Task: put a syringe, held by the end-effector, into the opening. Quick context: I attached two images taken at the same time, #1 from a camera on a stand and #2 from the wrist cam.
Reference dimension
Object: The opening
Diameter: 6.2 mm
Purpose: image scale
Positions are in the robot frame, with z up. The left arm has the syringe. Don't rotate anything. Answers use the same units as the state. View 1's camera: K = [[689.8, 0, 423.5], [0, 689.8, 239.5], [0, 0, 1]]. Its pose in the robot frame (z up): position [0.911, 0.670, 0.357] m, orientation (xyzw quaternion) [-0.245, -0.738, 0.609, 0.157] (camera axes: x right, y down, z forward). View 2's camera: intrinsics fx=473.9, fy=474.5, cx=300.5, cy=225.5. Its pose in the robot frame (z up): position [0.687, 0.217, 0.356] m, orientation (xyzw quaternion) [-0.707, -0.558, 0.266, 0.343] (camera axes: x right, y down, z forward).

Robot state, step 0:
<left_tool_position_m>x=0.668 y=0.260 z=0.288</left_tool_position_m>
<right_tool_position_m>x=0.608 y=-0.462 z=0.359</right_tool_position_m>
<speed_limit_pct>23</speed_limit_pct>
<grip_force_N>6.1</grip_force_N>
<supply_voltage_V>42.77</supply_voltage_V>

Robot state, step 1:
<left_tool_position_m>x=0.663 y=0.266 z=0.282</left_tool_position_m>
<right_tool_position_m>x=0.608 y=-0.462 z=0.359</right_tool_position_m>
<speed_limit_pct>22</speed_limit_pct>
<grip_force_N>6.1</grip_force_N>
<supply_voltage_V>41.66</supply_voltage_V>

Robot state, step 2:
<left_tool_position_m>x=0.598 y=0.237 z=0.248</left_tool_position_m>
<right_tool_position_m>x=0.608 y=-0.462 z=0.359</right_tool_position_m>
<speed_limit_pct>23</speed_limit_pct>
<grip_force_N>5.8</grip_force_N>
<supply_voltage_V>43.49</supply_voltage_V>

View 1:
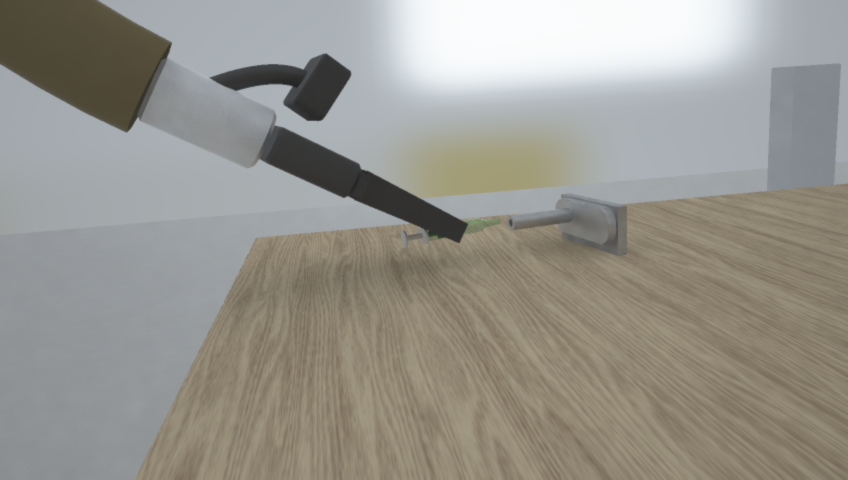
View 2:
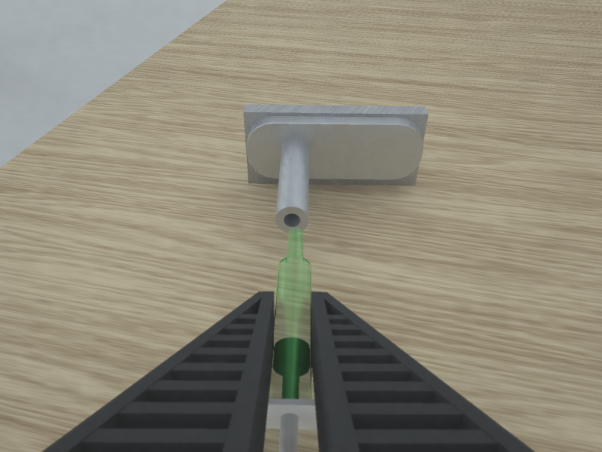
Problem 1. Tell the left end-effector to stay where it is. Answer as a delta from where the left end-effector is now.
x=0.000 y=0.000 z=0.000
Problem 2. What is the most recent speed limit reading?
23%
